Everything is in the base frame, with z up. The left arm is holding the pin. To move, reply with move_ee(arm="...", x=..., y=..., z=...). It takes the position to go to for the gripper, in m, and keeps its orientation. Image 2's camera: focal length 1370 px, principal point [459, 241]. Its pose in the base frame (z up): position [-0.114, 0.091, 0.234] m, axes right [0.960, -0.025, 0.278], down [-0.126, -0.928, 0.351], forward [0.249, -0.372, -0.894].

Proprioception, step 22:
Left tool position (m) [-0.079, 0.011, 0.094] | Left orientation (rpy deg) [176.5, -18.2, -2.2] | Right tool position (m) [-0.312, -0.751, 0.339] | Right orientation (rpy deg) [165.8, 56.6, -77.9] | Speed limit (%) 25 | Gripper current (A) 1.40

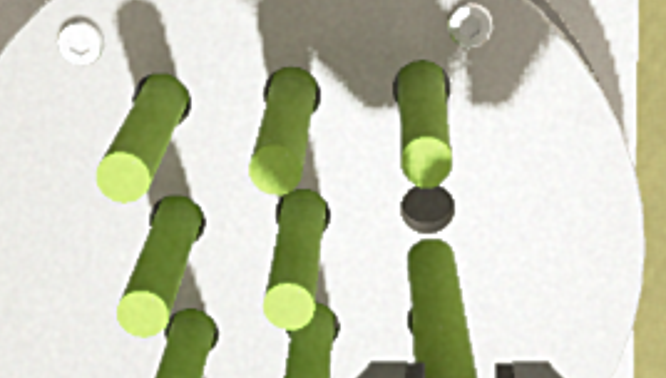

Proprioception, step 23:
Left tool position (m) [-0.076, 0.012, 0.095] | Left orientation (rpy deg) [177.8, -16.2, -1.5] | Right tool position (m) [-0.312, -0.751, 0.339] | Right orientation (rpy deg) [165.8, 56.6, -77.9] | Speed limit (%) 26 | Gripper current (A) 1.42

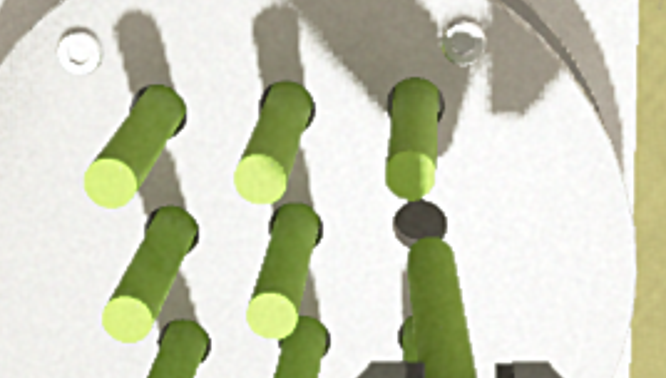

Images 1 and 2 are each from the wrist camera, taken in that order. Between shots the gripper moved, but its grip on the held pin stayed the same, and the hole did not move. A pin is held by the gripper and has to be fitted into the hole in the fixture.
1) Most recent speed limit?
26%
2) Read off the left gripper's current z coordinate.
0.095
